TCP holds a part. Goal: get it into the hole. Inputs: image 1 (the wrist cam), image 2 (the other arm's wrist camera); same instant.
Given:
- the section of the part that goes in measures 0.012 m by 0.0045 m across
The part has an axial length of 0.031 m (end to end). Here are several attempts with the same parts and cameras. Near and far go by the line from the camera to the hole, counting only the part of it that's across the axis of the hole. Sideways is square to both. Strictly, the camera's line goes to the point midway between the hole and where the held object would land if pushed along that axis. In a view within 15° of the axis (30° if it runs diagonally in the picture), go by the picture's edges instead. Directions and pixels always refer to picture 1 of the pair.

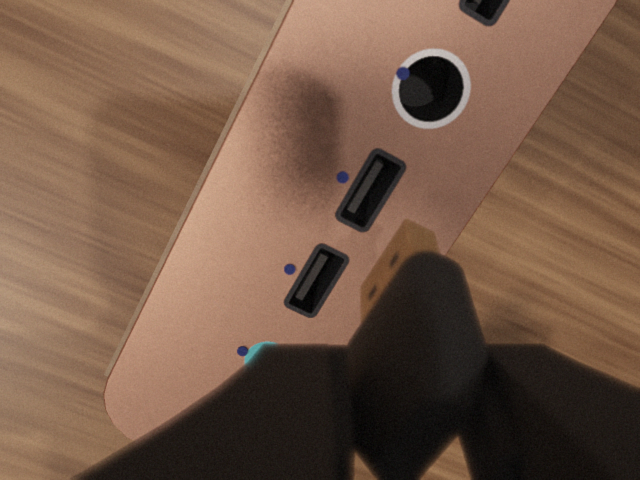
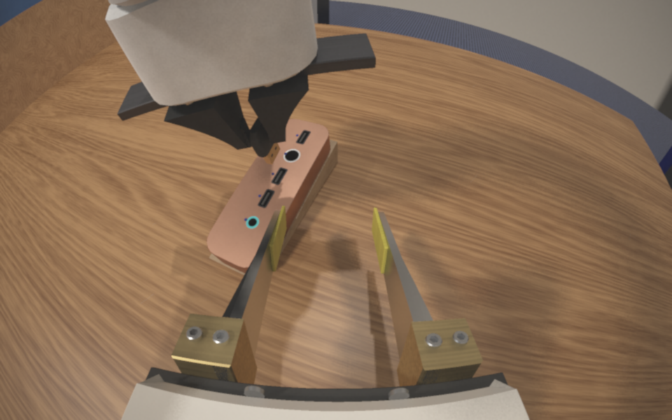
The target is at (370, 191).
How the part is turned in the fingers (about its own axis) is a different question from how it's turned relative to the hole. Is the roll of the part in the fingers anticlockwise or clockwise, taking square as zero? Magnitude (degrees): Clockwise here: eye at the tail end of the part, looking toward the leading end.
27 deg clockwise

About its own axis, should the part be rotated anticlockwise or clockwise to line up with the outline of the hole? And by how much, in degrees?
1 deg clockwise

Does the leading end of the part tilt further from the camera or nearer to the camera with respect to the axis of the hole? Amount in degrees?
5 deg nearer

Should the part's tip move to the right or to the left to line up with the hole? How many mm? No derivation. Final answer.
1 mm left
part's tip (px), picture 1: (396, 260)
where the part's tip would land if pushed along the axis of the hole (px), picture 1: (378, 202)

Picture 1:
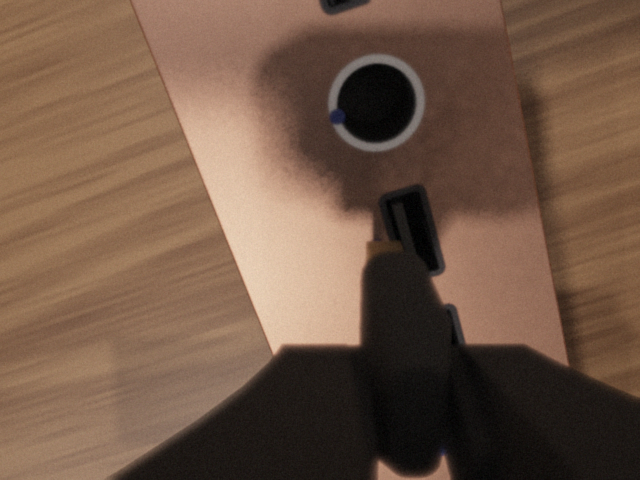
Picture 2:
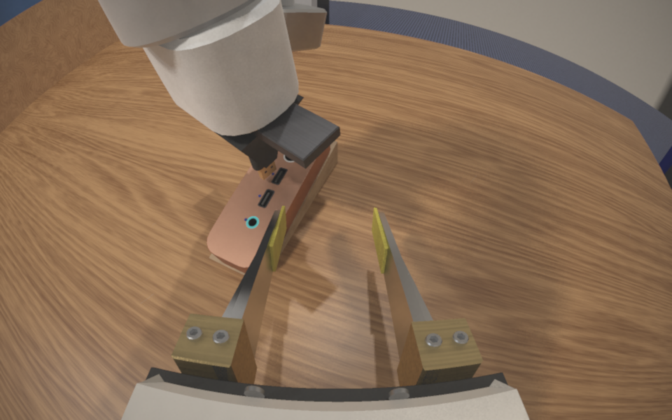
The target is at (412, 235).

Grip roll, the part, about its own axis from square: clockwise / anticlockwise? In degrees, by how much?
0 deg

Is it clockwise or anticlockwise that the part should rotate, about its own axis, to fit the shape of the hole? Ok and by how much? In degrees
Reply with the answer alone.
17 deg anticlockwise

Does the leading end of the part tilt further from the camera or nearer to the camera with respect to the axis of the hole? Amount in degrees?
4 deg further

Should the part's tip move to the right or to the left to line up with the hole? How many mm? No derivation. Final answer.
6 mm right
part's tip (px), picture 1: (381, 282)
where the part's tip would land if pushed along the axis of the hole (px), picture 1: (378, 267)

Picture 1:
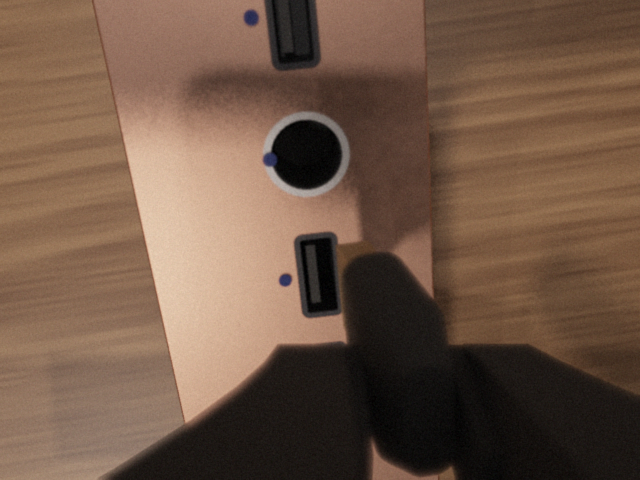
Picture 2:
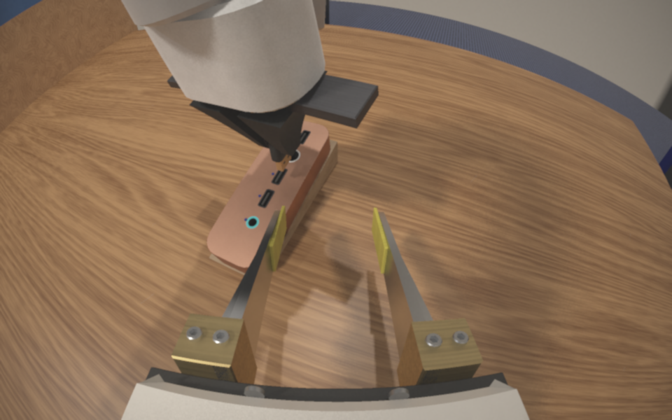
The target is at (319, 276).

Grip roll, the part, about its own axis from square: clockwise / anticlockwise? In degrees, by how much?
6 deg anticlockwise

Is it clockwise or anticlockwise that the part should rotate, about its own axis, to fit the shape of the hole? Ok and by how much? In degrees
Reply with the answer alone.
0 deg

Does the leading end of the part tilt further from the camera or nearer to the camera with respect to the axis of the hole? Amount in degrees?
2 deg further

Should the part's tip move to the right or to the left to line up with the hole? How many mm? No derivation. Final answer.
5 mm left
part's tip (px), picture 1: (355, 283)
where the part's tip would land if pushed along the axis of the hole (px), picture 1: (347, 252)

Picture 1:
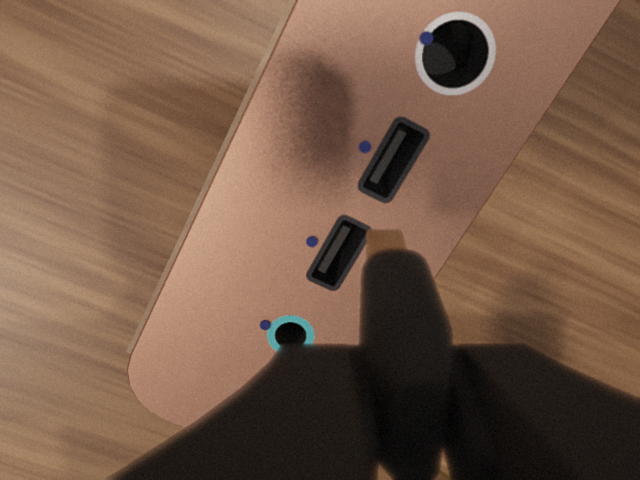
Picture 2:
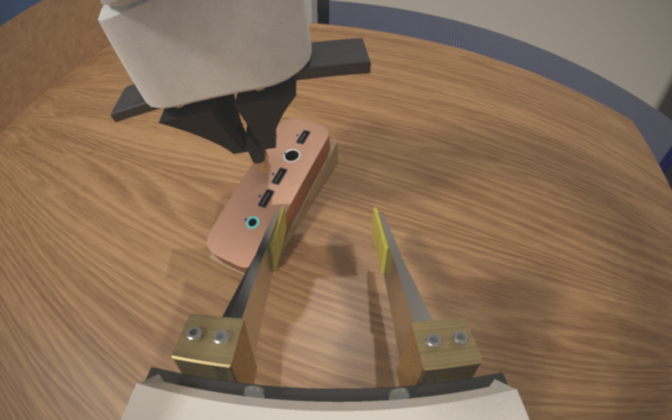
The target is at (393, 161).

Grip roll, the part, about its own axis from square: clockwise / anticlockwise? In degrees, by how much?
0 deg

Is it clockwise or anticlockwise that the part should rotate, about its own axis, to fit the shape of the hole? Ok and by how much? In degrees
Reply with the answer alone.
27 deg clockwise

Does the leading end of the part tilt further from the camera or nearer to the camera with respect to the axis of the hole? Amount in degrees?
0 deg

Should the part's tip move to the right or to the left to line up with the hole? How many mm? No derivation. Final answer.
6 mm right
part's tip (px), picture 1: (382, 270)
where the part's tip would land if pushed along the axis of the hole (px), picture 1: (368, 206)

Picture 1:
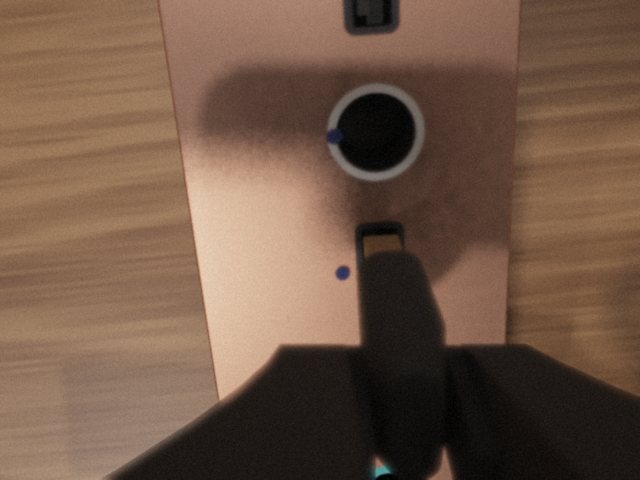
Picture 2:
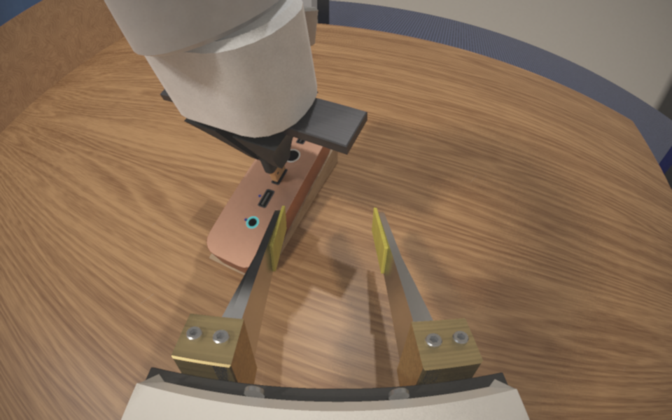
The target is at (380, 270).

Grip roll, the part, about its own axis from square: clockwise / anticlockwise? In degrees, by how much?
4 deg anticlockwise

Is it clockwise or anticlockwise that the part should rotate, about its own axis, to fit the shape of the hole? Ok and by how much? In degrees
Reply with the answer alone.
0 deg

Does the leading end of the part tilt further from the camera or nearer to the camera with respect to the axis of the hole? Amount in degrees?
0 deg

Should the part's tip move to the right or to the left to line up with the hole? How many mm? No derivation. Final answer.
0 mm
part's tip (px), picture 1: (382, 277)
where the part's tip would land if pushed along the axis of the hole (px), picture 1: (380, 270)

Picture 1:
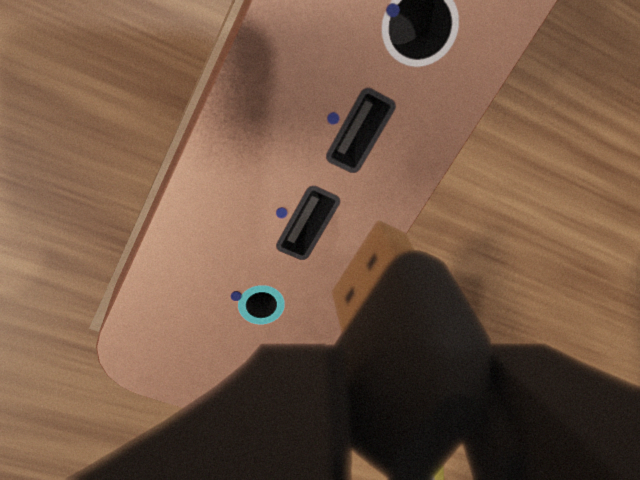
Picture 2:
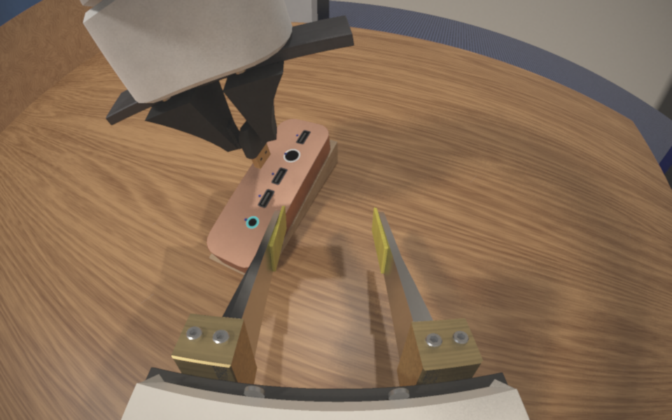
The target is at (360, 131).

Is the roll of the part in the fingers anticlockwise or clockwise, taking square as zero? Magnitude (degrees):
29 deg clockwise

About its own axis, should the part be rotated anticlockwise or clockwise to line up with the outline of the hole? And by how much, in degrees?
1 deg anticlockwise

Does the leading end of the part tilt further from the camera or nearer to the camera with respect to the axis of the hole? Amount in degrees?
0 deg

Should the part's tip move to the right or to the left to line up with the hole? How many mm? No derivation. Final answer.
7 mm right
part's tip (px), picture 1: (367, 262)
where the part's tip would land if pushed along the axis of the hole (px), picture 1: (337, 180)
